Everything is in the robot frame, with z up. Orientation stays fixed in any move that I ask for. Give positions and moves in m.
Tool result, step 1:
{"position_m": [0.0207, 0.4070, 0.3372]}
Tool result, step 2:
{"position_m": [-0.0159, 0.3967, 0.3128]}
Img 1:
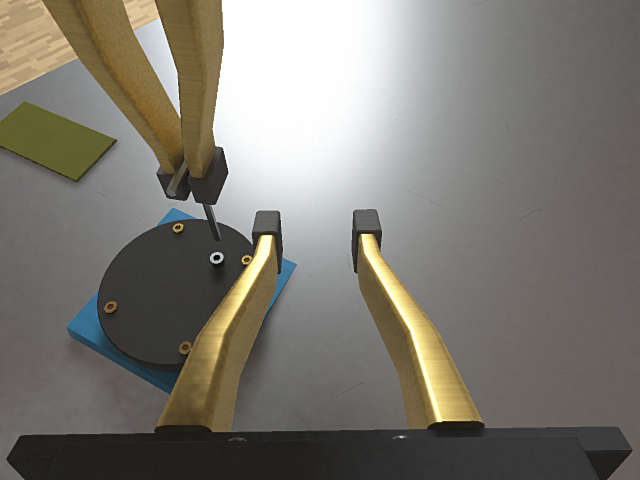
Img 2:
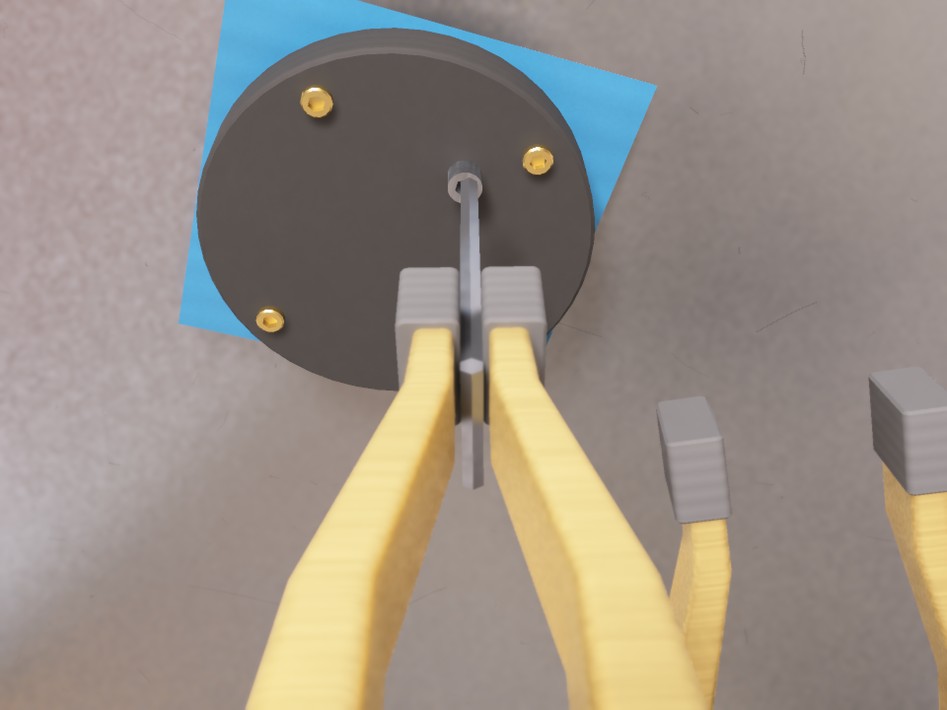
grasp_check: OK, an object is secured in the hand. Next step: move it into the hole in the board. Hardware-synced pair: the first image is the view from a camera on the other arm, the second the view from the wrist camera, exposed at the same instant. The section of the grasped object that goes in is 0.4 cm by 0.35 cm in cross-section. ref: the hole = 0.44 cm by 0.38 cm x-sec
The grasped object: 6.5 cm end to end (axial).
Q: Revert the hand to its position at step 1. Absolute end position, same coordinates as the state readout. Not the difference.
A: [0.0207, 0.4070, 0.3372]

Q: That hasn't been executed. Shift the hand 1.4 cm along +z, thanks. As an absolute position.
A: [-0.0159, 0.3967, 0.3268]
